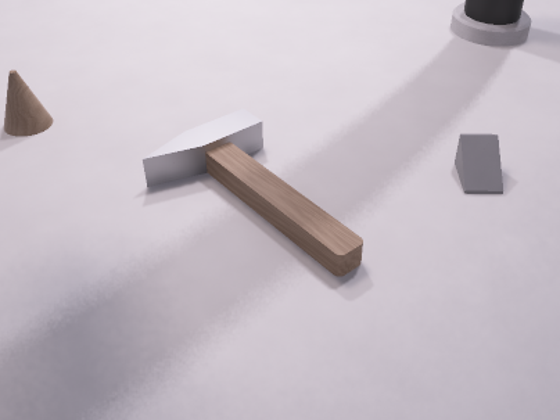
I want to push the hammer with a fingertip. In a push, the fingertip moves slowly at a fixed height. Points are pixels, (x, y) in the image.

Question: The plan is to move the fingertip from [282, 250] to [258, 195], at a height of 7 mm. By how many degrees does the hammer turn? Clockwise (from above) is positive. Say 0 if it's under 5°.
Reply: -13
